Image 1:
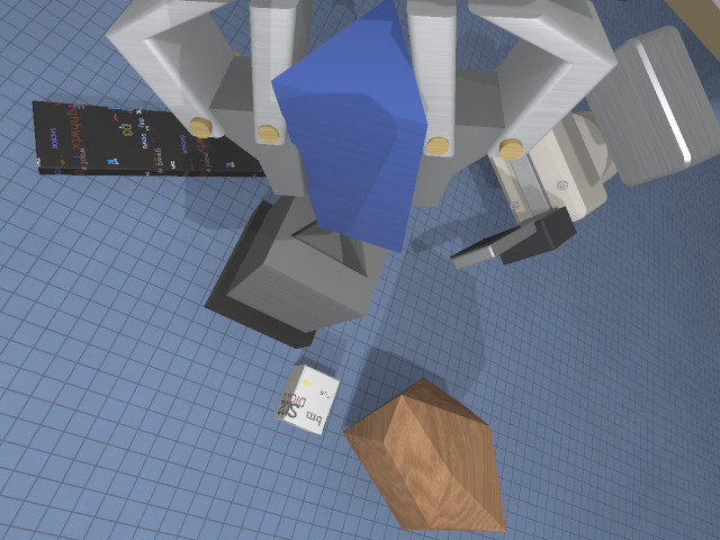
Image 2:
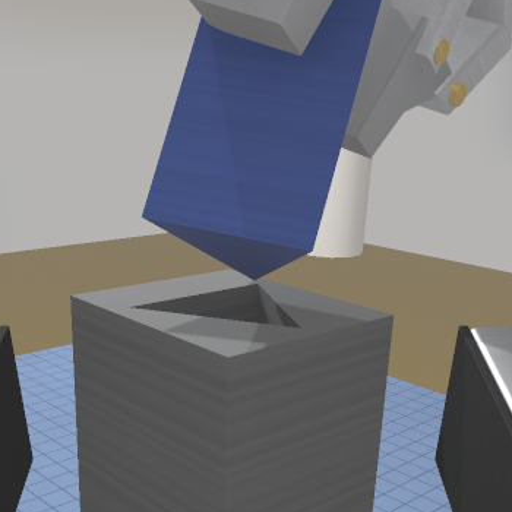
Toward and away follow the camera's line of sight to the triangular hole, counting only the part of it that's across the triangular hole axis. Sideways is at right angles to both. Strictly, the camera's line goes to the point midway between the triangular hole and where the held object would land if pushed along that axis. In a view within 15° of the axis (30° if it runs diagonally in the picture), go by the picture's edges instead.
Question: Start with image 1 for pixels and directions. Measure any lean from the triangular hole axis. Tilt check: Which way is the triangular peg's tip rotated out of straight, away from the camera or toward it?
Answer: The tip is rotated 23.9° away from the camera.
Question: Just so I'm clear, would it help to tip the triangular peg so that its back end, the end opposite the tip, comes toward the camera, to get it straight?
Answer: No
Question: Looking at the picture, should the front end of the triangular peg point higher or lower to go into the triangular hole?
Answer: higher
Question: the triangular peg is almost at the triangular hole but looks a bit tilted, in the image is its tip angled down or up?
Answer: its tip is angled down.
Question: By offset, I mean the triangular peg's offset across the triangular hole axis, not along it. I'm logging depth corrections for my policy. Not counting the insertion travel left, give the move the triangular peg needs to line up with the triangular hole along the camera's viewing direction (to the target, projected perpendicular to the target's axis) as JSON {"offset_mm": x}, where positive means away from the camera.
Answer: {"offset_mm": -6.6}
